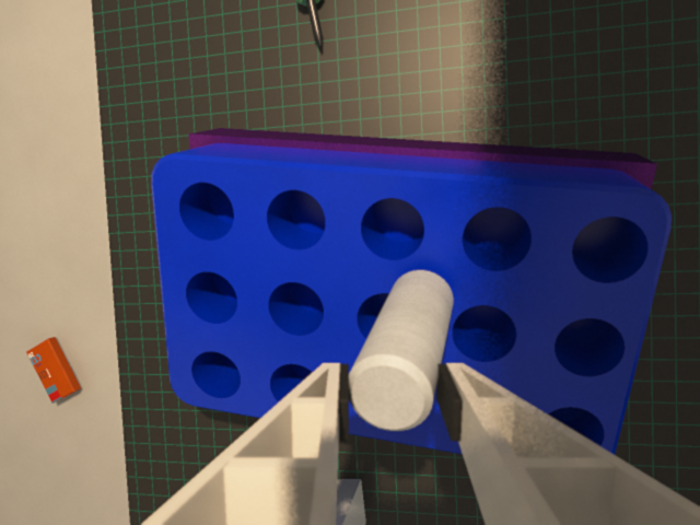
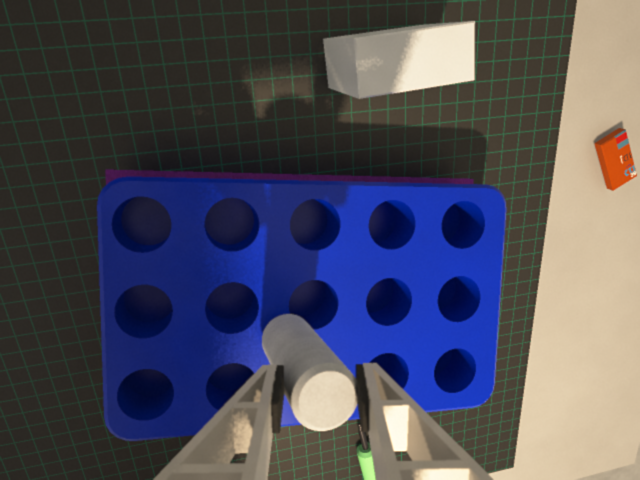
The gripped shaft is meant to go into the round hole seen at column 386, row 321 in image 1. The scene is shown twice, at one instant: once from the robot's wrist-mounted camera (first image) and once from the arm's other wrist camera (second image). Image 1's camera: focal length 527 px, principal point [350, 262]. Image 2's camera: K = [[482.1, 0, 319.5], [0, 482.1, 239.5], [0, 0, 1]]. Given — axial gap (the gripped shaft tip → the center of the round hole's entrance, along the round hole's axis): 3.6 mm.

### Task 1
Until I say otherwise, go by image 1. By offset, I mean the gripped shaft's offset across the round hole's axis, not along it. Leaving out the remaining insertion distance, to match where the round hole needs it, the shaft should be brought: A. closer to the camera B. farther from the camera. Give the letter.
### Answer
B

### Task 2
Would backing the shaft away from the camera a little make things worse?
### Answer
No

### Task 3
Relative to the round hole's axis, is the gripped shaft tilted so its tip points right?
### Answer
Yes

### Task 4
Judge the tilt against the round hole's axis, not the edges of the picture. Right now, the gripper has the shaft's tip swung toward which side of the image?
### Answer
Right

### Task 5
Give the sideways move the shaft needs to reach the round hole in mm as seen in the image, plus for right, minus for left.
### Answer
-9.1 mm

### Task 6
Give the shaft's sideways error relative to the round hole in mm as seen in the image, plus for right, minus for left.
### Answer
+9.1 mm

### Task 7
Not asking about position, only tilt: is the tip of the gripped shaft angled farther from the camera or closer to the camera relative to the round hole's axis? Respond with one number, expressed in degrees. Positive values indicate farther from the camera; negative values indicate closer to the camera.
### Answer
-1
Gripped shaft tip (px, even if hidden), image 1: [422, 297]
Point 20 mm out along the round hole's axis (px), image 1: [376, 347]
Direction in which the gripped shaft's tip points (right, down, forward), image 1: [0.26, -0.33, 0.91]
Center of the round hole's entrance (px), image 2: [313, 304]
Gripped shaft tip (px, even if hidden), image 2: [286, 337]
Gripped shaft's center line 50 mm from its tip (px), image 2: [318, 386]
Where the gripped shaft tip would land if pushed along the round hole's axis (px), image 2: [284, 334]
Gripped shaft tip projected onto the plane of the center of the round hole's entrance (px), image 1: [423, 293]
